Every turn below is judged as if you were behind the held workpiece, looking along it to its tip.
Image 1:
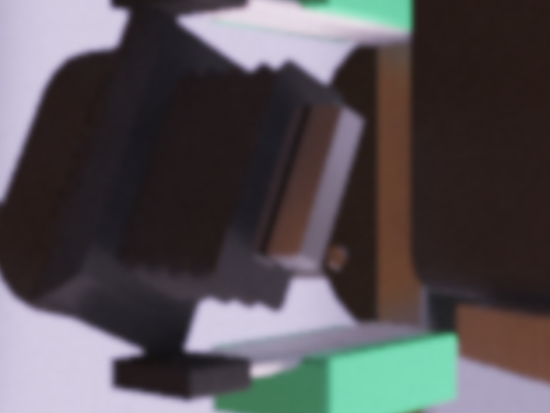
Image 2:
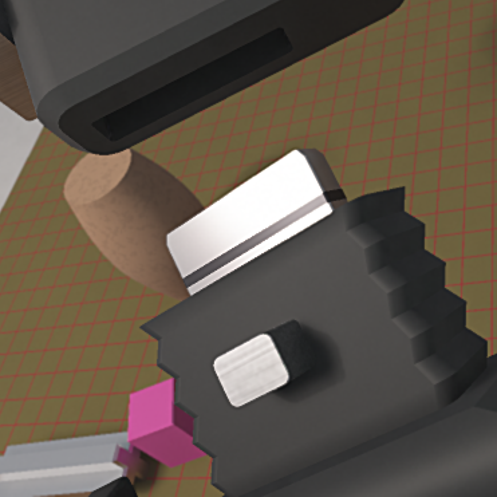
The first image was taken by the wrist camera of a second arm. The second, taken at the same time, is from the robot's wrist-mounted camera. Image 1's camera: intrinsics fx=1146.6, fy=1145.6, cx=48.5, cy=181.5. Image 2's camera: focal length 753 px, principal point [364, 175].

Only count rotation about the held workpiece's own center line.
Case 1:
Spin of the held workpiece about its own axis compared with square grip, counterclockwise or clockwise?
Counterclockwise
